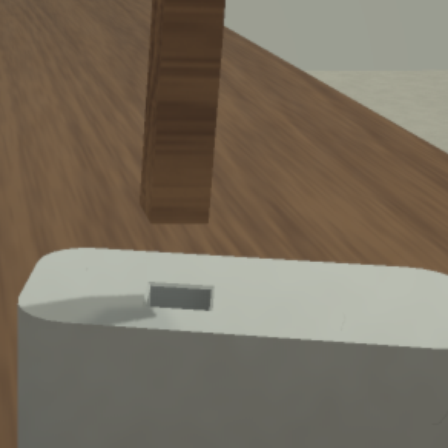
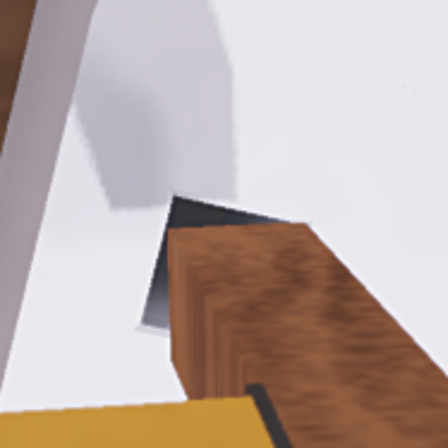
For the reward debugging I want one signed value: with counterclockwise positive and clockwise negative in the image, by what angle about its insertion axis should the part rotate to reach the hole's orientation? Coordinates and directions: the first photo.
-16°
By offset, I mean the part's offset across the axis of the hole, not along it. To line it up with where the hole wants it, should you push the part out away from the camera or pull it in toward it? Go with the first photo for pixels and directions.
Push out
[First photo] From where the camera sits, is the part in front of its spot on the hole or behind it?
in front
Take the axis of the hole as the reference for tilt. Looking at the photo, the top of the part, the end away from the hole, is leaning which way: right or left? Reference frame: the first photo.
right
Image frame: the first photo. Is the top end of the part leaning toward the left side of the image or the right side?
Right side
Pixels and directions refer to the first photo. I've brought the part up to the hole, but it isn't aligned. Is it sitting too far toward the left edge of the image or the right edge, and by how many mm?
The left edge, 2 mm
